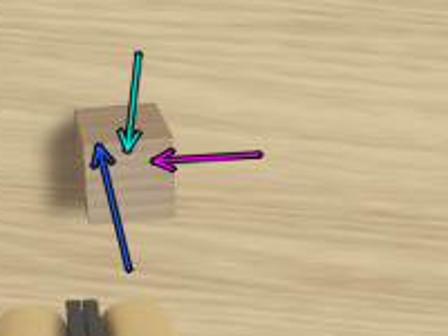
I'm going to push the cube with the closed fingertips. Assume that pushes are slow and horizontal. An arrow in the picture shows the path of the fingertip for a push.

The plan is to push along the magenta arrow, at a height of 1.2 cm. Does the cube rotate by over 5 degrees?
No.
